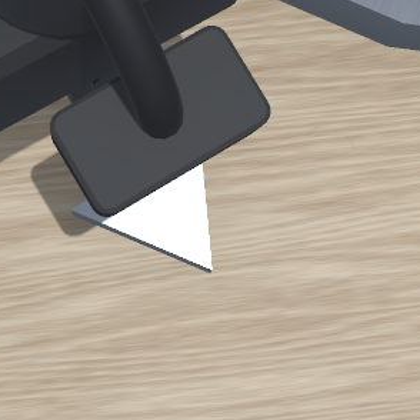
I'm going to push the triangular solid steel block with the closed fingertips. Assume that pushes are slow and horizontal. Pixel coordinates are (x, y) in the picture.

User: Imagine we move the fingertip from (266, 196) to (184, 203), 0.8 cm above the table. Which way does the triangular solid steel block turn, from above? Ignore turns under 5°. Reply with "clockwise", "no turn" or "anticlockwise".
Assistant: no turn
